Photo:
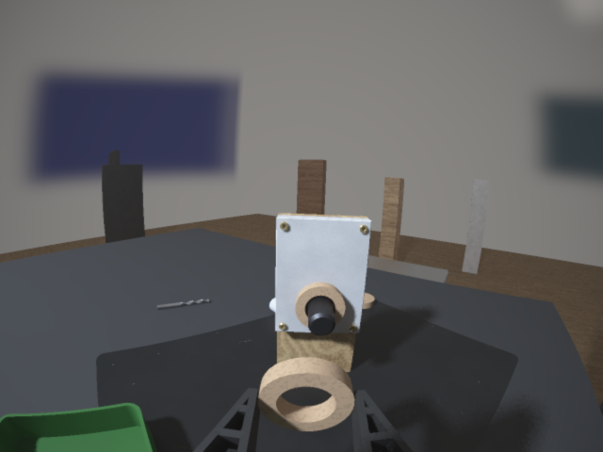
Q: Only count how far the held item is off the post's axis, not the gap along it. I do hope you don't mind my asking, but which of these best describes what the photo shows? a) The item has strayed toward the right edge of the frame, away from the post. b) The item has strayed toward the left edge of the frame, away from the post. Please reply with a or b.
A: b
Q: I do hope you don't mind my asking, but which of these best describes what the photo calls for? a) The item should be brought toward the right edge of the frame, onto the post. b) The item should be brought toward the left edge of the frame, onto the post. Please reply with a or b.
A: a
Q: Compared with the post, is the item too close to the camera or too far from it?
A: Too close
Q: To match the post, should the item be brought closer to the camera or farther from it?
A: Farther
